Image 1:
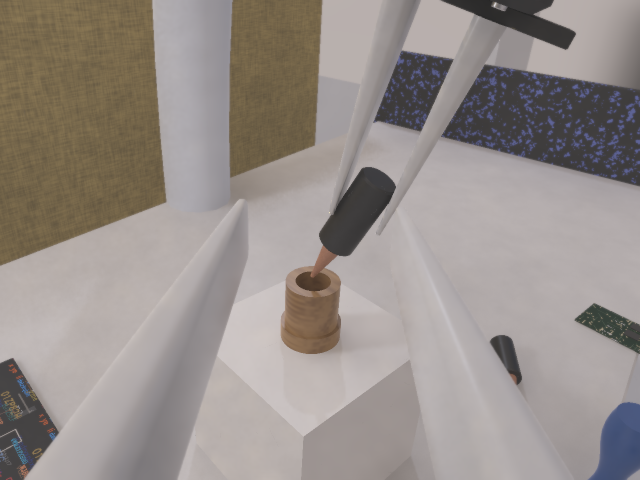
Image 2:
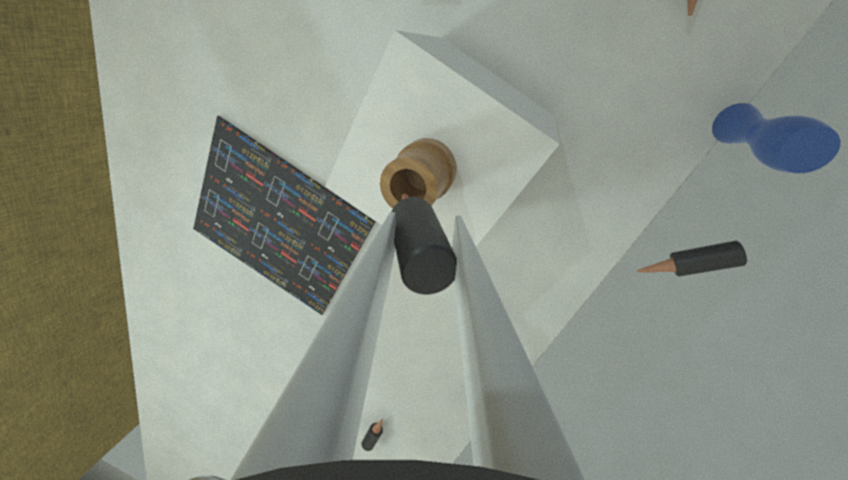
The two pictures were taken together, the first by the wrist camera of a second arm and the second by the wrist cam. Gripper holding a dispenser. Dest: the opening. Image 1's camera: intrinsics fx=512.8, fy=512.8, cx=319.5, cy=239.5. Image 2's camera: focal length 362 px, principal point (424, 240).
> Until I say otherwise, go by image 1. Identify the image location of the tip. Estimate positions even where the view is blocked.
(312, 276)
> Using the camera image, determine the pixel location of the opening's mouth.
(313, 280)
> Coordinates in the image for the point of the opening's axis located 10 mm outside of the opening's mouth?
(314, 264)
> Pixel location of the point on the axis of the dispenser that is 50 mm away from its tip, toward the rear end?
(363, 203)
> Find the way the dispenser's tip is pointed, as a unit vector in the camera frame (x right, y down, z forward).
[-0.46, 0.69, 0.55]
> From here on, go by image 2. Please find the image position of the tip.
(404, 195)
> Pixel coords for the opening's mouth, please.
(407, 187)
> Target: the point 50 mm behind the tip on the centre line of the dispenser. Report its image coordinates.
(422, 249)
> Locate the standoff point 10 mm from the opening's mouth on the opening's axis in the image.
(400, 194)
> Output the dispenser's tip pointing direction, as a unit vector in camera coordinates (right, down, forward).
[-0.17, -0.47, 0.87]
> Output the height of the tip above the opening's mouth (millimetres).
4.4 mm
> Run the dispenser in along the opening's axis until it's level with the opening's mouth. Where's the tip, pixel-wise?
(407, 192)
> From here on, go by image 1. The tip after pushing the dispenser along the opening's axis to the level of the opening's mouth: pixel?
(311, 283)
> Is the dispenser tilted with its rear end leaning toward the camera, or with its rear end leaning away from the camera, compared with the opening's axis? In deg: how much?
toward, 8.6°
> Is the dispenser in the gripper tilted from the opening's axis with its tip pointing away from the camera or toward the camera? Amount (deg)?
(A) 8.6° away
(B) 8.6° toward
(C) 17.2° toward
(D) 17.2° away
A
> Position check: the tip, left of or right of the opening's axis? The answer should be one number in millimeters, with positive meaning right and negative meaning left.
-0.7
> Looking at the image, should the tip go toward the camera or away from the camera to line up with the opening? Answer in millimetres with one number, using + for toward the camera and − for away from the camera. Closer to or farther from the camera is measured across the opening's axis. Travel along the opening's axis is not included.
-2.3
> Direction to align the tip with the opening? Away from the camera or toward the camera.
away
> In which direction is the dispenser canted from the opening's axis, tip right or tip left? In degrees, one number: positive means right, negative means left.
-24.8
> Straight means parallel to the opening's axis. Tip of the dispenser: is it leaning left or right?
Left.
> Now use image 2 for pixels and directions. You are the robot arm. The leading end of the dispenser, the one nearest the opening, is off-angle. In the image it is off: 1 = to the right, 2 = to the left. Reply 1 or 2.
2
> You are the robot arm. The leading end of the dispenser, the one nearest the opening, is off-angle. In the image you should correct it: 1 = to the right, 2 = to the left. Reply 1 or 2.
1
